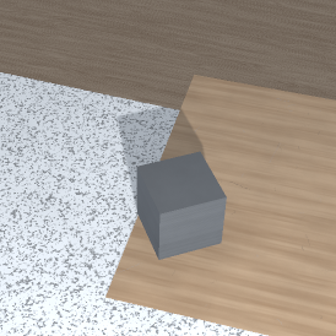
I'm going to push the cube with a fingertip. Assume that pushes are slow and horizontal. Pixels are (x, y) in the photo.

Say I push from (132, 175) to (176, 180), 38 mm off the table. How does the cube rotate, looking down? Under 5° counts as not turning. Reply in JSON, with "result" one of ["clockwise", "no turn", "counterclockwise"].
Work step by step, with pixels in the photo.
In the photo, it goes mostly right.
The center of mass is at (179, 205). Projected to the push's height, it's at (180, 200).
The push's line passes above the center of mass.
Pushing right, above the center of mass, turns it clockwise.
Answer: {"result": "clockwise"}
